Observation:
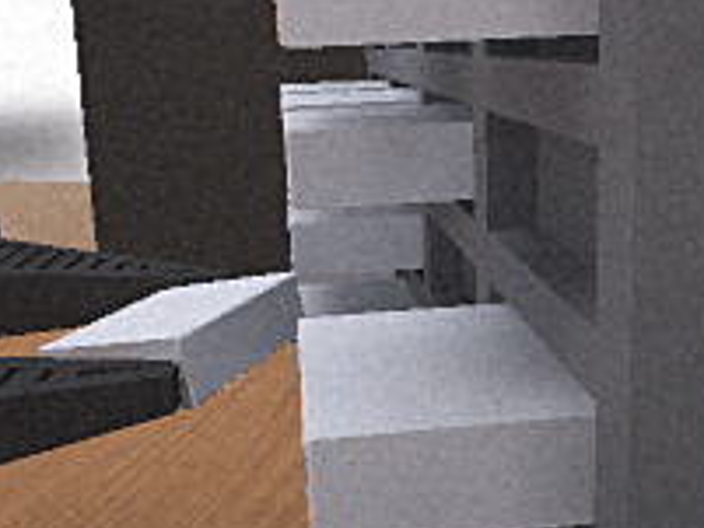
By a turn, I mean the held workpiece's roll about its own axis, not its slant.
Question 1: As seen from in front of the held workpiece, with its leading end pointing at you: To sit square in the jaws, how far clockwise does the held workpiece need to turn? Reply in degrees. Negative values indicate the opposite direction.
-5
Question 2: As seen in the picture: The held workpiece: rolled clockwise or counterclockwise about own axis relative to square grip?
Clockwise
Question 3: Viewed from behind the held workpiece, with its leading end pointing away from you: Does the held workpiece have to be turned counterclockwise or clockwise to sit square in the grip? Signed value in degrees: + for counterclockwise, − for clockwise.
-5
